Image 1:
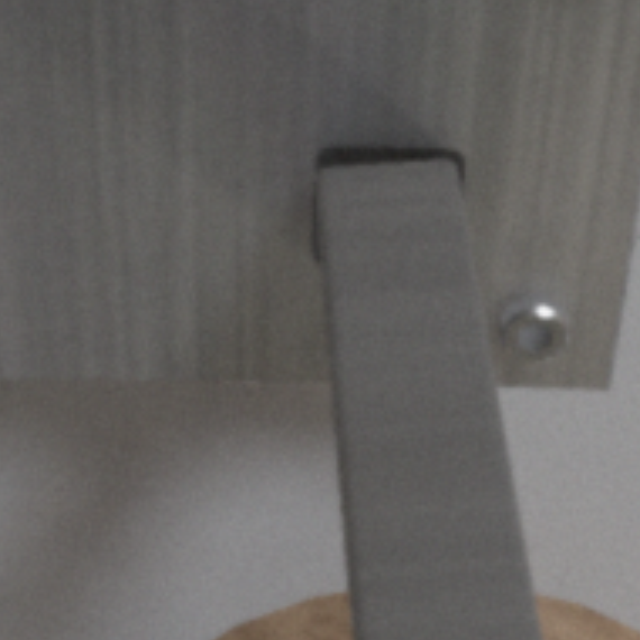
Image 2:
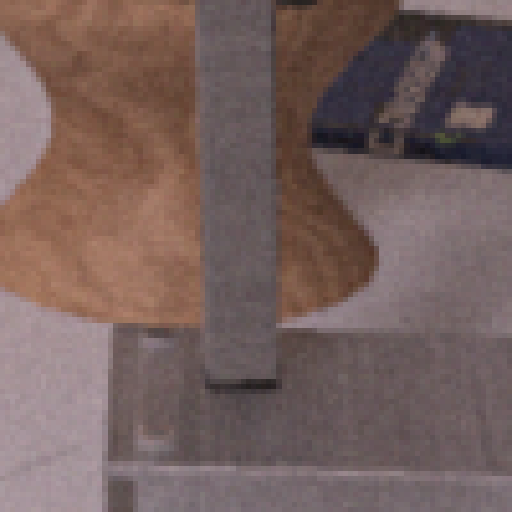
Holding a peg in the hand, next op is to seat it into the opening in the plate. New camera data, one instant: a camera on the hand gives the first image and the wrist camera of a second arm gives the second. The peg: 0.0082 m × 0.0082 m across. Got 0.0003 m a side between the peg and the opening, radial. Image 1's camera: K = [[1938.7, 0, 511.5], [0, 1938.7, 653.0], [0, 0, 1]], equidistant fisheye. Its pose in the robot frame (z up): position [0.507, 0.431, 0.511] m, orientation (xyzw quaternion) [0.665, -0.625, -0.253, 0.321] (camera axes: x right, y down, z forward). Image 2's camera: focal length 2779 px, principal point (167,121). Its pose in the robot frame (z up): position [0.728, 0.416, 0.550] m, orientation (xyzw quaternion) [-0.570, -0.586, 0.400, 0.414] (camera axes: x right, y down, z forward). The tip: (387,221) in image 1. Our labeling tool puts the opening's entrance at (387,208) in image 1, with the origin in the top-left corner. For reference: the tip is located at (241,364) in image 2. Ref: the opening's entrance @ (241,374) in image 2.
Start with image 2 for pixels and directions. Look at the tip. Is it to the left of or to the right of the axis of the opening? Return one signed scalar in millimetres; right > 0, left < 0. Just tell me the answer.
0.0
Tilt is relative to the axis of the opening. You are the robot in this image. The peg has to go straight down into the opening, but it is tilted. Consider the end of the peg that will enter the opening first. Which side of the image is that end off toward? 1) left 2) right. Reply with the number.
2
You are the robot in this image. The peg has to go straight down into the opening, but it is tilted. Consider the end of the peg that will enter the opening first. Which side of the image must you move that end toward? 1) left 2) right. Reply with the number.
1
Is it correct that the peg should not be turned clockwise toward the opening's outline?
No
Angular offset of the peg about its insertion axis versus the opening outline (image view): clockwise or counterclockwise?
counterclockwise
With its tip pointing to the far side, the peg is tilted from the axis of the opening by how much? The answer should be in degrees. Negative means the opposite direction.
1
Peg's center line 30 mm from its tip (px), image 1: (435,588)
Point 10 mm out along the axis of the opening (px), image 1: (390,312)
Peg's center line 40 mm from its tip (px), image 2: (234,28)
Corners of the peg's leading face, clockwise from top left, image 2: (202,351), (273,347), (281,377), (208,381)
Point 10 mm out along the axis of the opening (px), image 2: (244,293)
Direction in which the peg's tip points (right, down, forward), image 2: [0.03, 0.94, 0.34]
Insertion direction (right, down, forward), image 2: [-0.03, 0.94, 0.34]
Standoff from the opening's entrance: 1.3 mm
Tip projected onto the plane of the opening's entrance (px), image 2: (241,374)
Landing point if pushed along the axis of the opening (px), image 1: (387,209)
